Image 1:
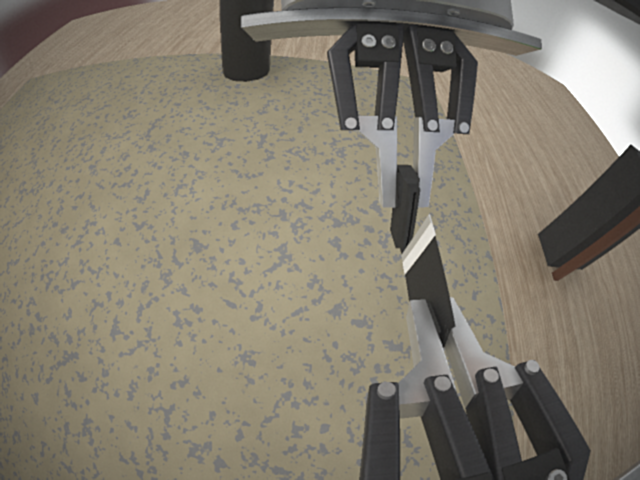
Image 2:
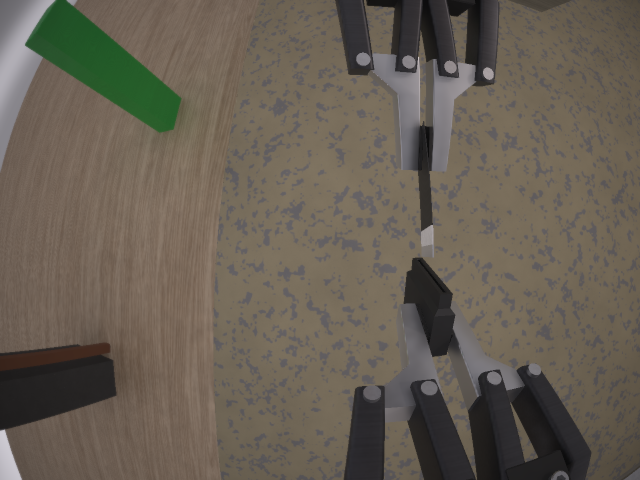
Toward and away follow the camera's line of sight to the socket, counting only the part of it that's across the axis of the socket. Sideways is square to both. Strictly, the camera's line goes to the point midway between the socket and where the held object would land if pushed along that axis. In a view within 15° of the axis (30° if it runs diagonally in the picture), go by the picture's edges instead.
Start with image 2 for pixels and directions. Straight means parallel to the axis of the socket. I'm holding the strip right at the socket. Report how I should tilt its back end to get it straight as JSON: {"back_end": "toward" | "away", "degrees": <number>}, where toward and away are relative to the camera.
{"back_end": "toward", "degrees": 18}
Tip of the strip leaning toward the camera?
Yes
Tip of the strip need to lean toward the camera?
No
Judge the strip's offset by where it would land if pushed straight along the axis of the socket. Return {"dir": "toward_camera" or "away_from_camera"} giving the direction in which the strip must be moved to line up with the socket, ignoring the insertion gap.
{"dir": "toward_camera"}
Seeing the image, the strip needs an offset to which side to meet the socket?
The right
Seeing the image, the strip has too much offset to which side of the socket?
The left
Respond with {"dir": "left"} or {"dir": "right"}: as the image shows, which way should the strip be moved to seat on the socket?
{"dir": "right"}
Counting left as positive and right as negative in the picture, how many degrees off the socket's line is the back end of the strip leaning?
7°
